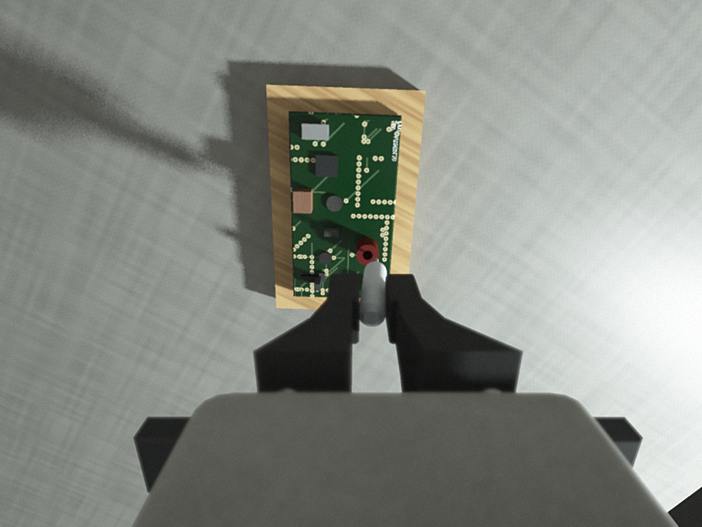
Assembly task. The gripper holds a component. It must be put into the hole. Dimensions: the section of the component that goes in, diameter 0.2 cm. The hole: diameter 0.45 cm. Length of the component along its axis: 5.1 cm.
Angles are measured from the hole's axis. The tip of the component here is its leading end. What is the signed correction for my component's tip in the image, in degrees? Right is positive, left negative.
-4°
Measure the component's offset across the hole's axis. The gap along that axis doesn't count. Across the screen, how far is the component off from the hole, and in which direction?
3.6 mm to the right
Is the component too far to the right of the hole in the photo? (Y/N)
Y
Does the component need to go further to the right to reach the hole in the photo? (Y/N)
N
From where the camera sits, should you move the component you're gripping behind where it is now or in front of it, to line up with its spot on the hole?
In front
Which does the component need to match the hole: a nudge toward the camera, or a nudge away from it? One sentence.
It needs a nudge toward the camera.
